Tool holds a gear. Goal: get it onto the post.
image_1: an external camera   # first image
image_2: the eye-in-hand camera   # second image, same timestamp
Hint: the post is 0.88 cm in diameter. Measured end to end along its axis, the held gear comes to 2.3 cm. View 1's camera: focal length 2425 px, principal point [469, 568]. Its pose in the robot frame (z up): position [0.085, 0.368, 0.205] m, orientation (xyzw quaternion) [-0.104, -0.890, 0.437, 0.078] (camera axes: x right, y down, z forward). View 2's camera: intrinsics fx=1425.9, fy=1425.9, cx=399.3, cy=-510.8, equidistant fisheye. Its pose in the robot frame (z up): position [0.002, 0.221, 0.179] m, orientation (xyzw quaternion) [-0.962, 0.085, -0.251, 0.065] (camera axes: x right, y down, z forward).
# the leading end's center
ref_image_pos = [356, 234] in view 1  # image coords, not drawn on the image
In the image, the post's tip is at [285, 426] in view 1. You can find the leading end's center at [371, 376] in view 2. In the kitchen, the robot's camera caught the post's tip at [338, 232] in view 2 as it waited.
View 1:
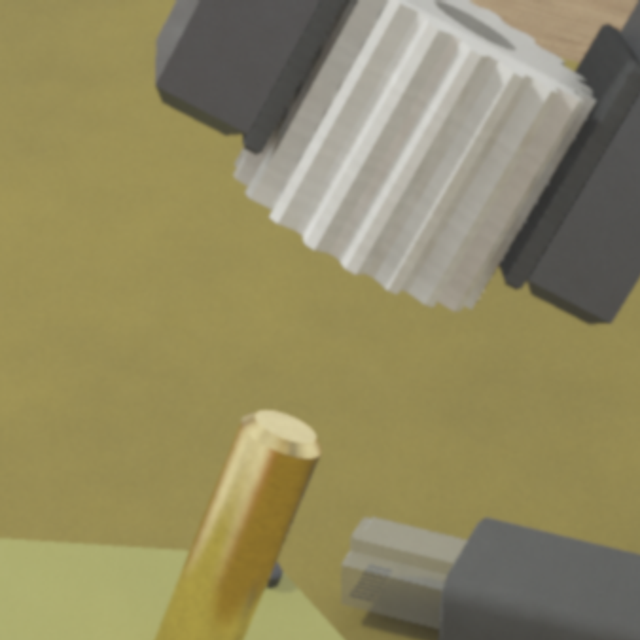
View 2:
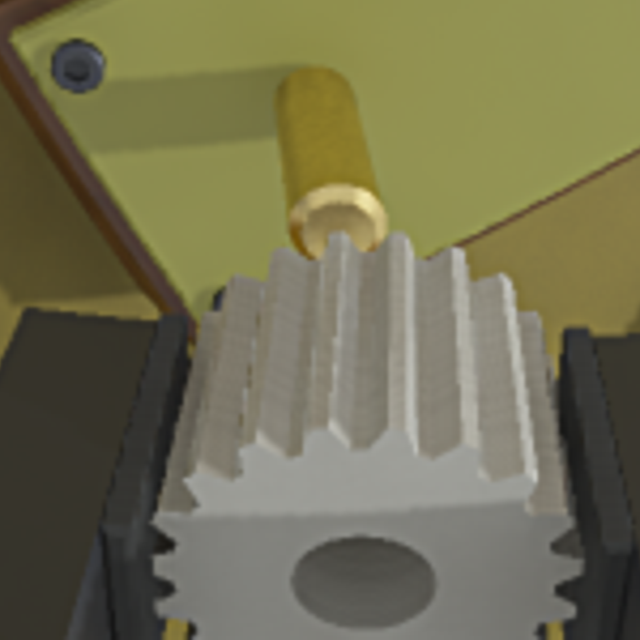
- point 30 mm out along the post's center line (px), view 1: [395, 157]
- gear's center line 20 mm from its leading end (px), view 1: [457, 56]
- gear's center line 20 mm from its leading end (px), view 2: [365, 549]
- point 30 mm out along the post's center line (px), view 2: [378, 435]
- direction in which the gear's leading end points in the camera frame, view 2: [0.00, -0.02, 1.00]
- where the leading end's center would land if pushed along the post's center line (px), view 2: [344, 241]
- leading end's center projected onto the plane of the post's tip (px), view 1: [280, 421]
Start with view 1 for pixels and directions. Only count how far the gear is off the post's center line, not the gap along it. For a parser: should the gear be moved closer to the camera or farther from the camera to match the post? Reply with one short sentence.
It should be moved closer to the camera.
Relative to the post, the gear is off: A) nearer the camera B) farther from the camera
B
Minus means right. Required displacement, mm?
-1 mm
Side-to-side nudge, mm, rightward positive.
1 mm
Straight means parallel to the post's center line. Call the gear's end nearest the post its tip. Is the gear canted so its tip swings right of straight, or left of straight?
Left
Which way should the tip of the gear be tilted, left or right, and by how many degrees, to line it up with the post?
Right, 7 degrees
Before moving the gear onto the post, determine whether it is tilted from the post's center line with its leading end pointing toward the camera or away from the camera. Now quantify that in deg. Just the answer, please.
toward, 2 degrees
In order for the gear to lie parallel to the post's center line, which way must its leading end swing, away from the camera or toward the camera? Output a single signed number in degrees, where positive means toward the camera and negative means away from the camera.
-2
